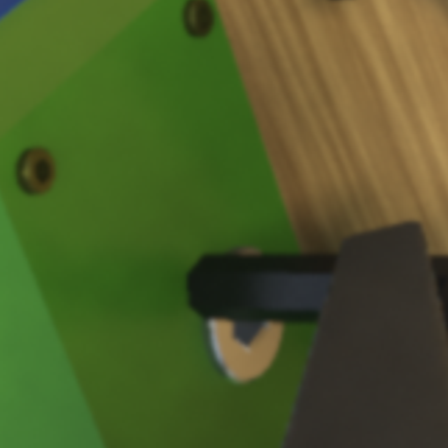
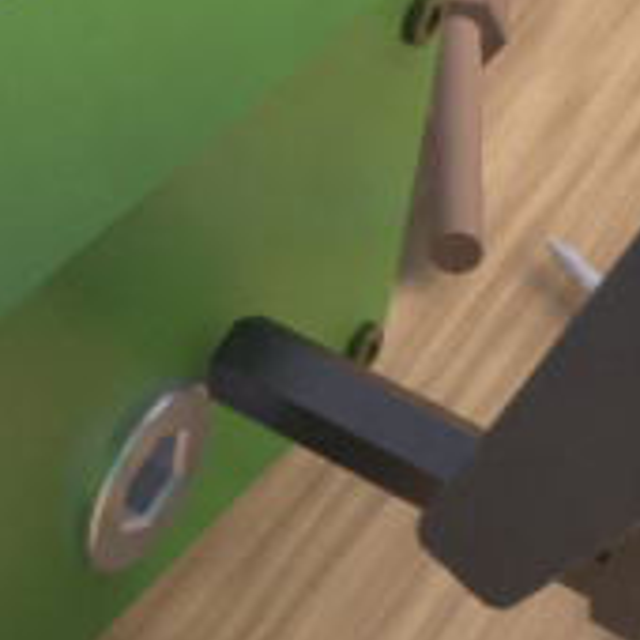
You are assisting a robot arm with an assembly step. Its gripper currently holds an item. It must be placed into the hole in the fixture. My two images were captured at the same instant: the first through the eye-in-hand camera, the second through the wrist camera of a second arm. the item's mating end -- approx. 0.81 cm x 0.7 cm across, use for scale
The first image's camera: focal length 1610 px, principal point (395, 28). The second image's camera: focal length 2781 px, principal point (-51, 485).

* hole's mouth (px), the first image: (250, 313)
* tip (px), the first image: (201, 286)
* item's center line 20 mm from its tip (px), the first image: (344, 289)
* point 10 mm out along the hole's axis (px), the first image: (318, 315)
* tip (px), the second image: (230, 353)
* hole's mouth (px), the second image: (154, 481)
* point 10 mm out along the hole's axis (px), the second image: (259, 538)
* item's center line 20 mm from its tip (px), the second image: (446, 465)
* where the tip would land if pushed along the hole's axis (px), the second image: (229, 352)
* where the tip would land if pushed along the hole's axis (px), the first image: (200, 286)
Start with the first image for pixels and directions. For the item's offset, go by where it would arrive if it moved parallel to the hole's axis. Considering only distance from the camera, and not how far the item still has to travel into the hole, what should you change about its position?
Move it farther from the camera
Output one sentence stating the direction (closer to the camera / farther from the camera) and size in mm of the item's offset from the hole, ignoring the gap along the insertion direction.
The item is 11.5 mm closer to the camera.
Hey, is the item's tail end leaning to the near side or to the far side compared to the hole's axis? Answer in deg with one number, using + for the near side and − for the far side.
0
